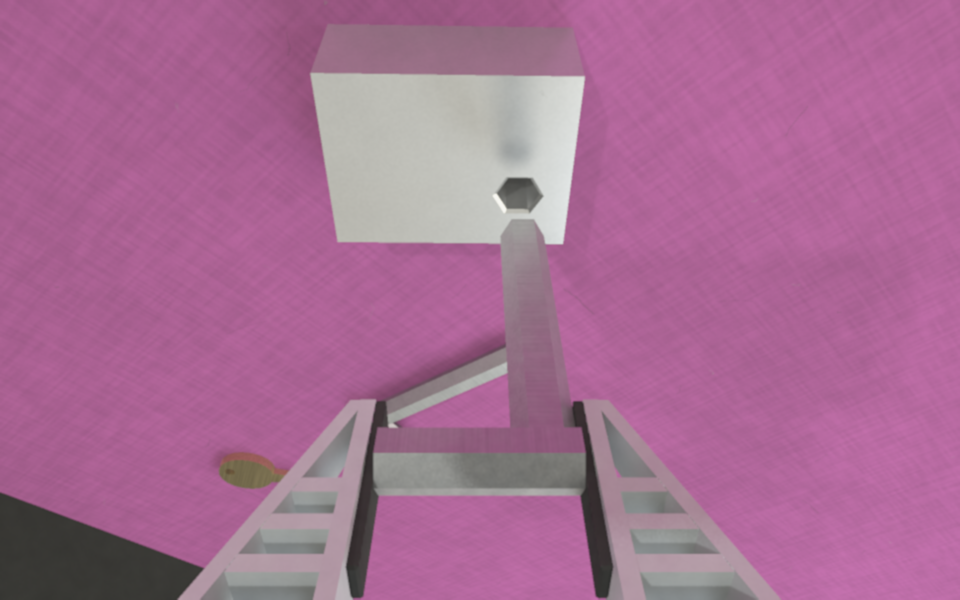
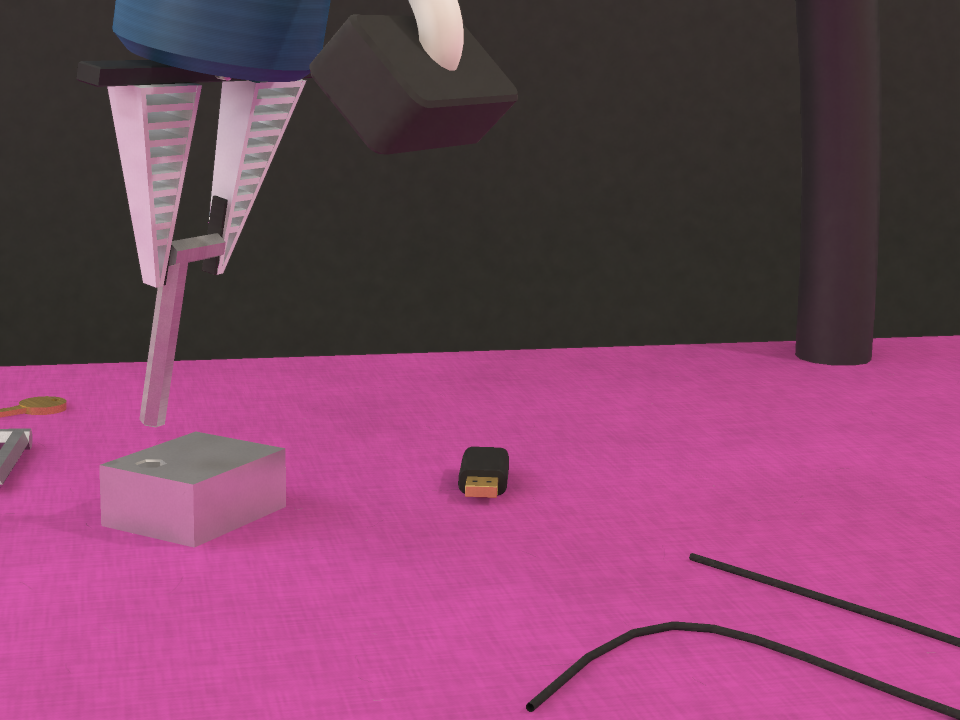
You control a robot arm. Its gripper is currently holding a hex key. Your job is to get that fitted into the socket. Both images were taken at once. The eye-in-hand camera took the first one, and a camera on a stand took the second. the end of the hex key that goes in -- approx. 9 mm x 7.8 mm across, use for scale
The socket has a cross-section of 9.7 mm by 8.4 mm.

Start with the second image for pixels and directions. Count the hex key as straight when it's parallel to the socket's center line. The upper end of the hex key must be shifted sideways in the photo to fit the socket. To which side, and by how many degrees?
Left, 9°
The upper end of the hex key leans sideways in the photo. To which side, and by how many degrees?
Right, 9°
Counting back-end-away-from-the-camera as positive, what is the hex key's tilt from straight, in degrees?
-7 degrees
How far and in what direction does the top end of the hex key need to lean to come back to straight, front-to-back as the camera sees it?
7° away from the camera
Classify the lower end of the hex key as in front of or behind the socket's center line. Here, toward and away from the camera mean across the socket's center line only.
In front
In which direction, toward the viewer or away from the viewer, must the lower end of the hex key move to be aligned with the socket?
Away
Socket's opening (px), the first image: (518, 195)
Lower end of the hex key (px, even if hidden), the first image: (522, 234)
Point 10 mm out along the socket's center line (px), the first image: (520, 223)
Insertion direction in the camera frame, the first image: [-0.01, -0.70, 0.71]
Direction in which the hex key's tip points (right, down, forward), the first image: [0.00, -0.55, 0.83]
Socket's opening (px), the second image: (150, 463)
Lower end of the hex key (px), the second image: (151, 423)
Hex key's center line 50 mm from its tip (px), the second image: (171, 288)
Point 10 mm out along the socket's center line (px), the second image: (150, 436)
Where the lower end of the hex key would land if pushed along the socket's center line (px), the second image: (152, 463)
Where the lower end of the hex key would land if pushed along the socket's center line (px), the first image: (518, 192)
